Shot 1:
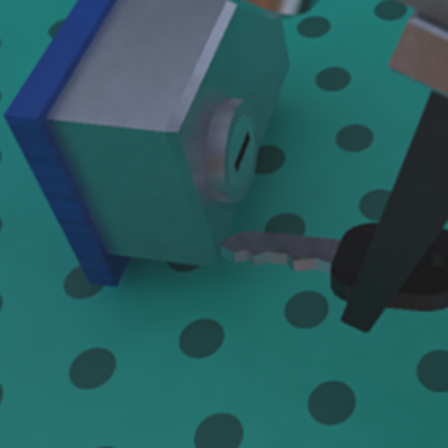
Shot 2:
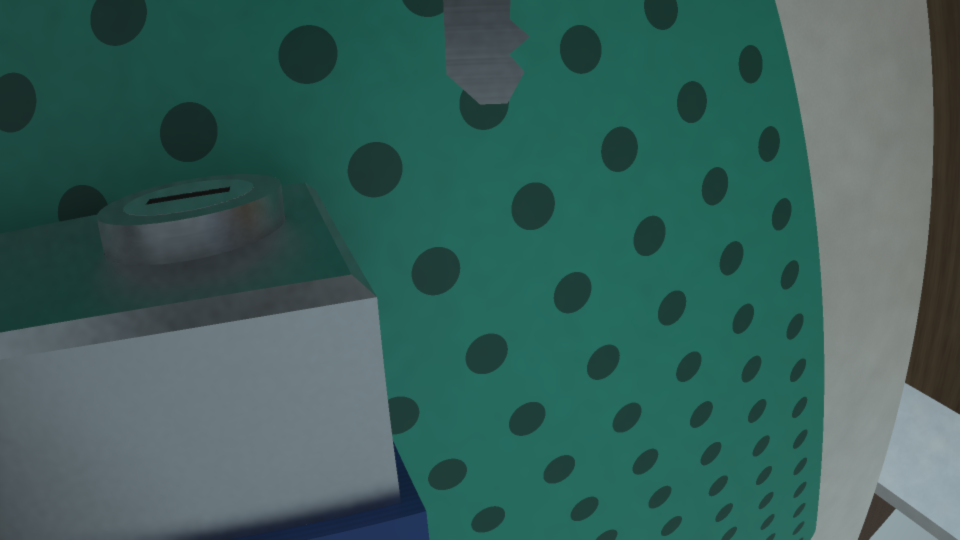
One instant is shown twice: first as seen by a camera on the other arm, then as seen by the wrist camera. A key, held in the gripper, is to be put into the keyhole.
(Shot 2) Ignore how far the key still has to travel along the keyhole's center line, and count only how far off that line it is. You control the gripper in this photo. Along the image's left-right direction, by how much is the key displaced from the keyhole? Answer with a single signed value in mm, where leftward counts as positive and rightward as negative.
-31.6 mm
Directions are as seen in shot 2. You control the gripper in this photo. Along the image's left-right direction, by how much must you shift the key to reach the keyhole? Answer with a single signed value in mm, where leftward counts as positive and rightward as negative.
+31.6 mm
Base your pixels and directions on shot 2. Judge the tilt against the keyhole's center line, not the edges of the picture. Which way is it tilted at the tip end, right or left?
right
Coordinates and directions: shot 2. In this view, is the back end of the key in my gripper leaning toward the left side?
Yes
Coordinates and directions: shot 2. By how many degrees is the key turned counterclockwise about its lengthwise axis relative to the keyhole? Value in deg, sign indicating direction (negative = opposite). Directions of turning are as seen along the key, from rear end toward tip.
-23
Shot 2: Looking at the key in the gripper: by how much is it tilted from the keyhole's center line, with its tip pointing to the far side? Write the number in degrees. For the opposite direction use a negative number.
0
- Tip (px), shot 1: [223, 246]
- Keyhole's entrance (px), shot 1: [242, 151]
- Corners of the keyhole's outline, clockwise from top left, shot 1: [247, 129], [249, 139], [236, 173], [234, 164]
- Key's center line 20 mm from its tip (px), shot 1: [340, 258]
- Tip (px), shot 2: [493, 103]
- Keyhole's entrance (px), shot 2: [188, 195]
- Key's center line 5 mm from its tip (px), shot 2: [491, 51]
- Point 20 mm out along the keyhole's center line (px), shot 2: [171, 7]
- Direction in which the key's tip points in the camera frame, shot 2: [0.04, 0.93, 0.38]
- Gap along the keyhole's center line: 7.7 mm
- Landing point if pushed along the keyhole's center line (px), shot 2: [493, 180]
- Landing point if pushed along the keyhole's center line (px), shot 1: [179, 241]
